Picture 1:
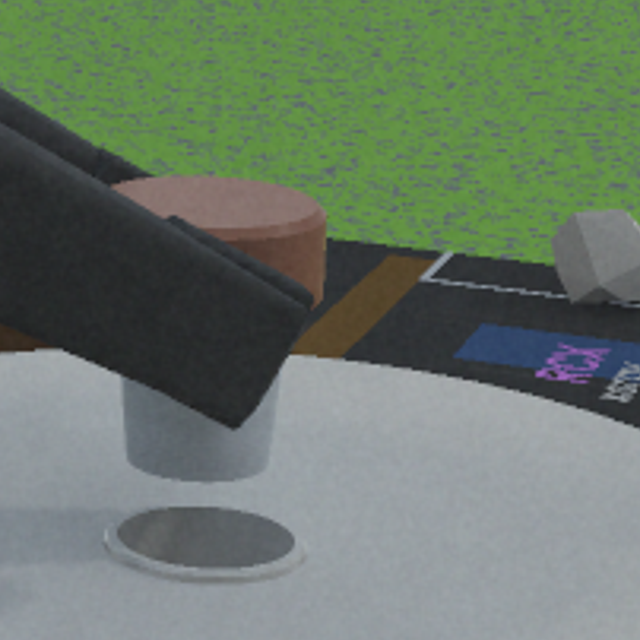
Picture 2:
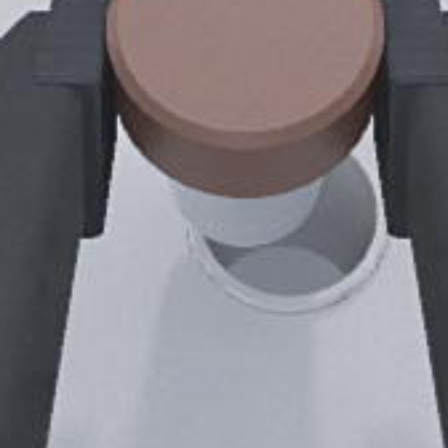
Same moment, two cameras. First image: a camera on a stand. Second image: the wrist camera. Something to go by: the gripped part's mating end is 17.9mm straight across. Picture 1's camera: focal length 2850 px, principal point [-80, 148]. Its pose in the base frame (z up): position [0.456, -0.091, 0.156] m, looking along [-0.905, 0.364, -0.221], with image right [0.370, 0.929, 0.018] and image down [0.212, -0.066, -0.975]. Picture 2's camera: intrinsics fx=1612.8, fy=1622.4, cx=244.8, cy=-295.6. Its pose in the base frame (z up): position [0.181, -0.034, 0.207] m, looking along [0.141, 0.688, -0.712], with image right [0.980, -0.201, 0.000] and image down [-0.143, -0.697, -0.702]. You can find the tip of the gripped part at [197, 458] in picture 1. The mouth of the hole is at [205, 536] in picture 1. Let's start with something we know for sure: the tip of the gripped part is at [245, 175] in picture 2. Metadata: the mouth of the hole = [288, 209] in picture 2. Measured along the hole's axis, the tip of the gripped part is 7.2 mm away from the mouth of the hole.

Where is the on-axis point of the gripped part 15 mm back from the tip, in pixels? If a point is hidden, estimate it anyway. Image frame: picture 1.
[202, 324]

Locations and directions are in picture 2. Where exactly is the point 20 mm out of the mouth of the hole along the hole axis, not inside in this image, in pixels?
[292, 108]

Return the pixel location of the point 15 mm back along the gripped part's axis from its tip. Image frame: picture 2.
[245, 96]

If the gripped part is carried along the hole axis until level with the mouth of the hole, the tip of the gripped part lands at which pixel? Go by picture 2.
[245, 209]

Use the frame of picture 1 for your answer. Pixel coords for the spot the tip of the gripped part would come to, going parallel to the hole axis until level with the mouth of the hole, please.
[194, 521]

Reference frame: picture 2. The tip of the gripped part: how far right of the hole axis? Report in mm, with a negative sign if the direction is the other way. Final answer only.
-4.5

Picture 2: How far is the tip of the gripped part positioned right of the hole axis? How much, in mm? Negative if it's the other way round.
-4.5

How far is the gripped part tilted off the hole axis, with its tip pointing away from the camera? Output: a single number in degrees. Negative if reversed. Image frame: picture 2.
0.0

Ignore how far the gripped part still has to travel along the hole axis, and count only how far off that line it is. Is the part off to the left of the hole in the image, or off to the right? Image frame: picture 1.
It's off to the left.

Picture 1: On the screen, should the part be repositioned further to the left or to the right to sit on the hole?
It should be repositioned further to the right.
